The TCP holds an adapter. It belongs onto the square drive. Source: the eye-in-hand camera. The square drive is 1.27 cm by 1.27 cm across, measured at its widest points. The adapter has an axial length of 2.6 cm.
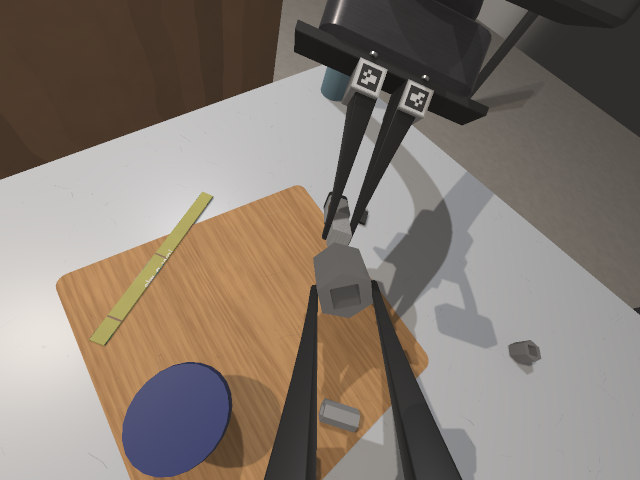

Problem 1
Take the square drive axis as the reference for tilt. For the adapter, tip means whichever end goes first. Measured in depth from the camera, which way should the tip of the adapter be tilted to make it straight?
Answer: Away from the camera
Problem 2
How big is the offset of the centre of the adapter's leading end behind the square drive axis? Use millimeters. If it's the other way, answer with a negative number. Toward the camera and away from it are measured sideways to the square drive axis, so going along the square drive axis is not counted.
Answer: -2
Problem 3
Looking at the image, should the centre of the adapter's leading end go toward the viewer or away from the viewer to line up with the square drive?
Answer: Away
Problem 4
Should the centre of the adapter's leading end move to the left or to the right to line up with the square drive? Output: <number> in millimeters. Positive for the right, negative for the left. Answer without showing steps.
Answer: 2
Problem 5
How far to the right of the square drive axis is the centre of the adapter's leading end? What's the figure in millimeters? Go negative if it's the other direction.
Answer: -2
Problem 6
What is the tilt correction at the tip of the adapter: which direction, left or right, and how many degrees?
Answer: Right, 6°
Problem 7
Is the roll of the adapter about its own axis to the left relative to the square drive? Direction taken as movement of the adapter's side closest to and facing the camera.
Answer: Yes
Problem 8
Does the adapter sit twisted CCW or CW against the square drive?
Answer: It sits twisted 30° CCW.
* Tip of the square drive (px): (339, 240)
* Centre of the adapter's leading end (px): (337, 263)
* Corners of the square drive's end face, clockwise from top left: (333, 228), (352, 235), (344, 251), (326, 245)
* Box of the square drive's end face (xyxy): [326, 228, 352, 251]
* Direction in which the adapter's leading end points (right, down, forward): [-0.11, -0.51, 0.85]
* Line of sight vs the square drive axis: 30°
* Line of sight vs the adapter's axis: 38°
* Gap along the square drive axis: 28 mm
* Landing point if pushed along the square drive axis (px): (335, 238)
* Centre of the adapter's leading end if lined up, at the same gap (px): (341, 265)
